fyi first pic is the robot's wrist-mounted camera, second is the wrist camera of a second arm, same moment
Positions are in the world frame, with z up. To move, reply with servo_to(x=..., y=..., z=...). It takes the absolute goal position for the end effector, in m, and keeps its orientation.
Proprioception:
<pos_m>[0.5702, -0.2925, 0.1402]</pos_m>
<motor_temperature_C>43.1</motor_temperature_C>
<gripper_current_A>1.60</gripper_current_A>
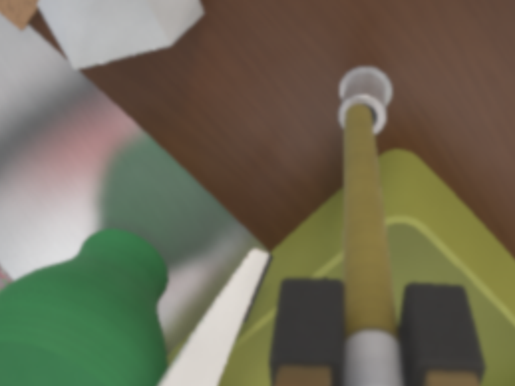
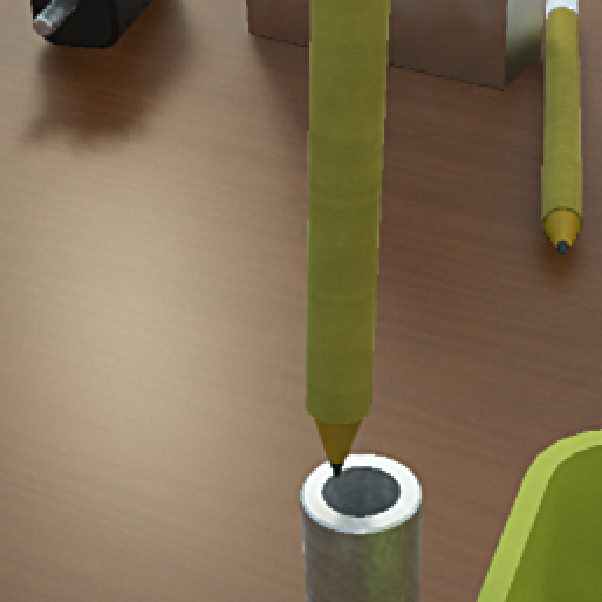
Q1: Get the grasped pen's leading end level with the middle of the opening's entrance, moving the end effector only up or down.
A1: servo_to(x=0.5702, y=-0.2925, z=0.1401)
